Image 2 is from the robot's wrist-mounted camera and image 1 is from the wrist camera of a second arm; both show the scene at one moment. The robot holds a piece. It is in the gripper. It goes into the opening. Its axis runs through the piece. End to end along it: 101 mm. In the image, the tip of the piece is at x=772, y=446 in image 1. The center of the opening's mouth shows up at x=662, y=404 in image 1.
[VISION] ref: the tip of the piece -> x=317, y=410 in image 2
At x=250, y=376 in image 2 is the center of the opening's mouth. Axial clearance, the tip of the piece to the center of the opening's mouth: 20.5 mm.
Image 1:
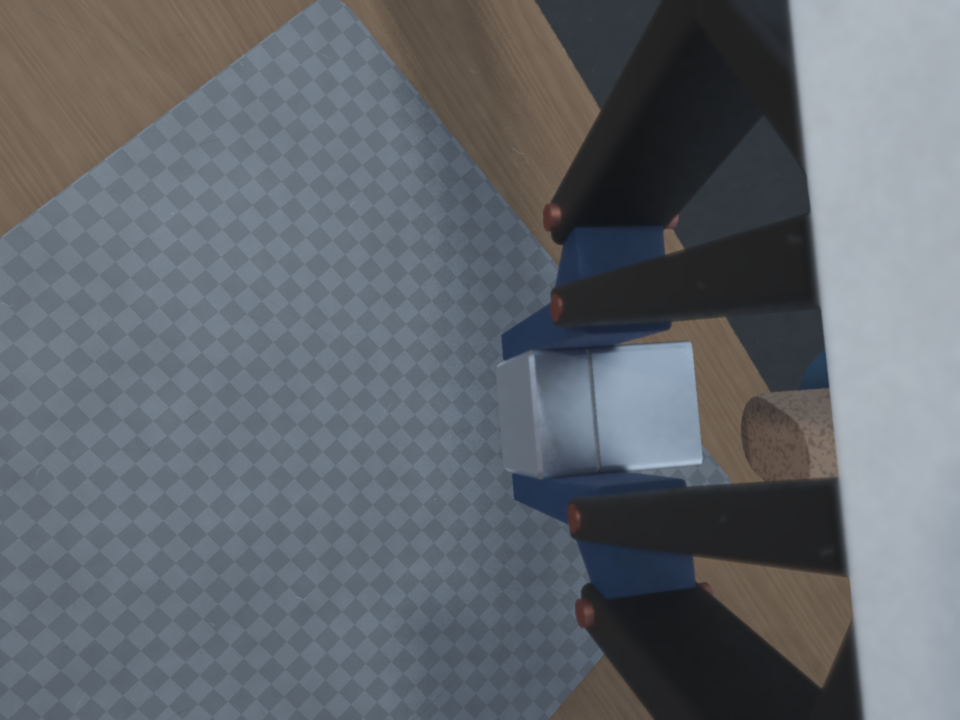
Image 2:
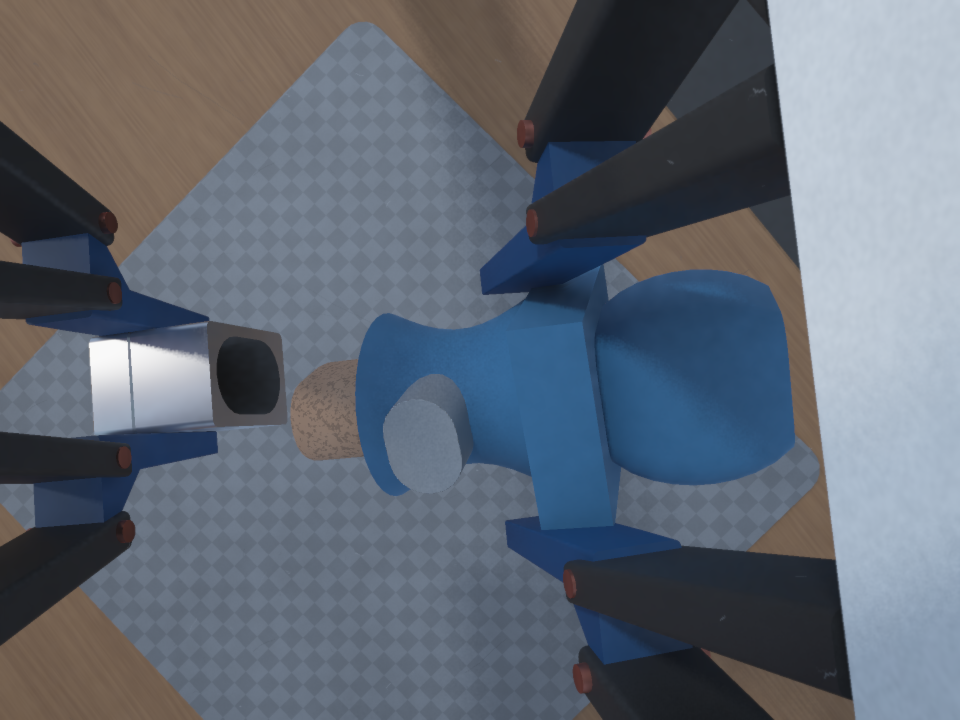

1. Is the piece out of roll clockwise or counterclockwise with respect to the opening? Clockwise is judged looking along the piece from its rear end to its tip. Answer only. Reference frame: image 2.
Counterclockwise
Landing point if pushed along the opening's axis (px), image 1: x=679, y=455

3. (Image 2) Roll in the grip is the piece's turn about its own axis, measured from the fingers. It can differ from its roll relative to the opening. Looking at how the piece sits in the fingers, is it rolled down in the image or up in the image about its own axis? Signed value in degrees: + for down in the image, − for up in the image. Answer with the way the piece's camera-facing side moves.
20
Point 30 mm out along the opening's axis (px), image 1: x=792, y=394

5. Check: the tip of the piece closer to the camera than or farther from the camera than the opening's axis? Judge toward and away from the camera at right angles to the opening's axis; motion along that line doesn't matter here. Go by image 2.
Closer
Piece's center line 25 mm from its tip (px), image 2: x=420, y=400
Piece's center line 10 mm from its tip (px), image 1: x=817, y=443
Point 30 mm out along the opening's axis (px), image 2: x=364, y=362
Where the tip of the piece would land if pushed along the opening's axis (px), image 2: x=238, y=419
